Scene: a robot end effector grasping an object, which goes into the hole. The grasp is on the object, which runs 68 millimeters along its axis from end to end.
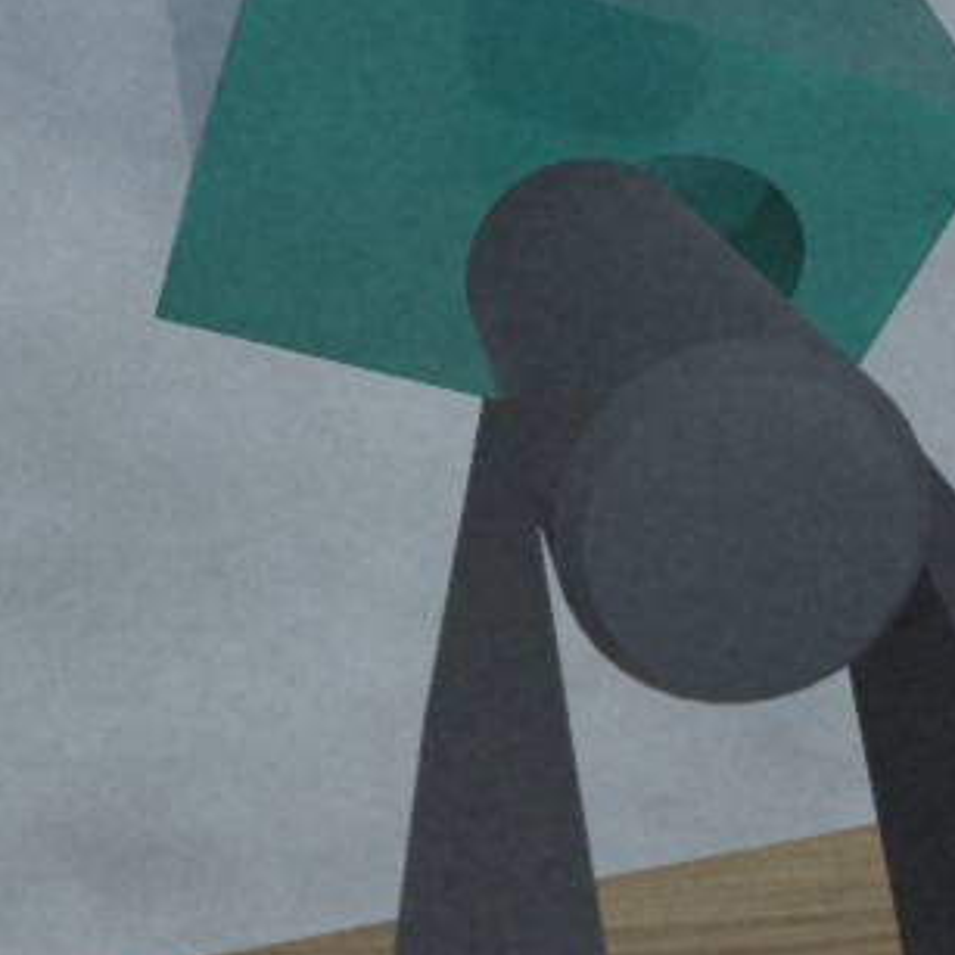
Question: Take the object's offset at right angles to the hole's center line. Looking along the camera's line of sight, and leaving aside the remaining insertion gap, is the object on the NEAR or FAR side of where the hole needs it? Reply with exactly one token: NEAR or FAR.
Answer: NEAR
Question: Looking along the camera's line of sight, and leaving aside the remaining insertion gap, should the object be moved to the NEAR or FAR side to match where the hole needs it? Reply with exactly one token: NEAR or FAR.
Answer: FAR
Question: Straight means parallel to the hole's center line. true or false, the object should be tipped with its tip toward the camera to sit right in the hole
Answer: true
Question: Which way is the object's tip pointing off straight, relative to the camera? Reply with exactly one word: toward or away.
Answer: away
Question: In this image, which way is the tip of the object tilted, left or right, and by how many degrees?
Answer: Left, 8.8 degrees
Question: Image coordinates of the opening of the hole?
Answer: (674, 263)
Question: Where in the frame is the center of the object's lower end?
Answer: (583, 272)
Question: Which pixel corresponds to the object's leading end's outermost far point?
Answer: (609, 367)
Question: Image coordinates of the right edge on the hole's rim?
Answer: (804, 238)
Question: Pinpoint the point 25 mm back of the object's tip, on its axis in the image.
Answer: (627, 341)
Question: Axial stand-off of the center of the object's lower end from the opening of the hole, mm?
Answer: 10 mm
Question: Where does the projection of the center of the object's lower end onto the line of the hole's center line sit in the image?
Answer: (686, 312)
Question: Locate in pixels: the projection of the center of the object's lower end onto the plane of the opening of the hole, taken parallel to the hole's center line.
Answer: (575, 224)
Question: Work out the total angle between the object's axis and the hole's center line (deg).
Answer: 21.9
